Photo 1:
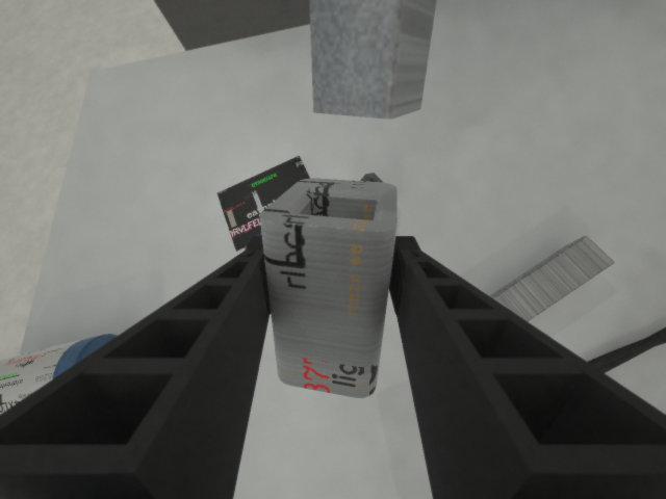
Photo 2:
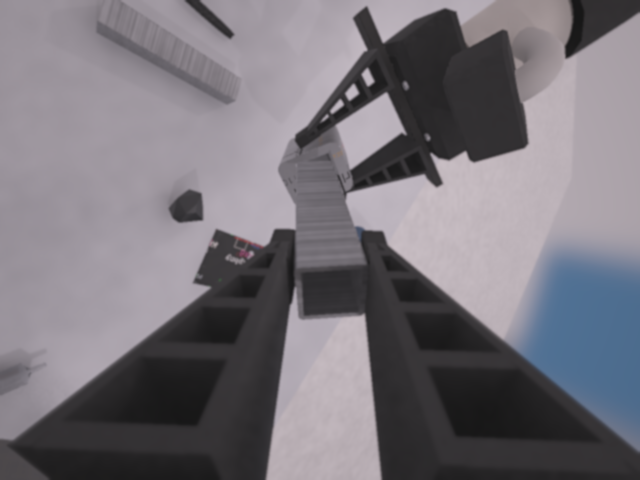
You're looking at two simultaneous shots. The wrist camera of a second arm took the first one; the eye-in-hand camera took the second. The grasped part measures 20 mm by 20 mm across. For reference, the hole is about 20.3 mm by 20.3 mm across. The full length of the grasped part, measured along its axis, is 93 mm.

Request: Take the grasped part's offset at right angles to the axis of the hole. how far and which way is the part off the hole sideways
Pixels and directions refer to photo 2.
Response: 2.5 mm left
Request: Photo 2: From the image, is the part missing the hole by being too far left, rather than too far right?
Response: Yes
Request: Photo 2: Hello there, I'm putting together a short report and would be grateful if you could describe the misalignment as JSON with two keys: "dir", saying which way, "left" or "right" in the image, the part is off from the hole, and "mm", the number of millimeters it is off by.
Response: {"dir": "left", "mm": 2.5}
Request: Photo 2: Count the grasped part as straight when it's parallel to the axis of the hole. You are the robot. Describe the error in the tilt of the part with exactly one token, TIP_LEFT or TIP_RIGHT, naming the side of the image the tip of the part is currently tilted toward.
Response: TIP_LEFT
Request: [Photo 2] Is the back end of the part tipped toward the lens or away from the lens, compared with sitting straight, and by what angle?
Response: Toward the lens, 2°
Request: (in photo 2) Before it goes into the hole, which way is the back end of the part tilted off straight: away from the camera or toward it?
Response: The back end is tilted 2° toward the camera.
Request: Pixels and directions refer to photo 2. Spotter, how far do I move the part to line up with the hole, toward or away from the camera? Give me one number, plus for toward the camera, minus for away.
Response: -6.1 mm
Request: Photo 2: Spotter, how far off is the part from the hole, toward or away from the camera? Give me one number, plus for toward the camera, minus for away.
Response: +6.1 mm
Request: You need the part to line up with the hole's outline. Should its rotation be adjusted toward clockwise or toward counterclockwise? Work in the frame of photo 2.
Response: It should be adjusted toward counterclockwise.
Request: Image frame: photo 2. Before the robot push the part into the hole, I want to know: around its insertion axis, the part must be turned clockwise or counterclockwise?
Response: Counterclockwise
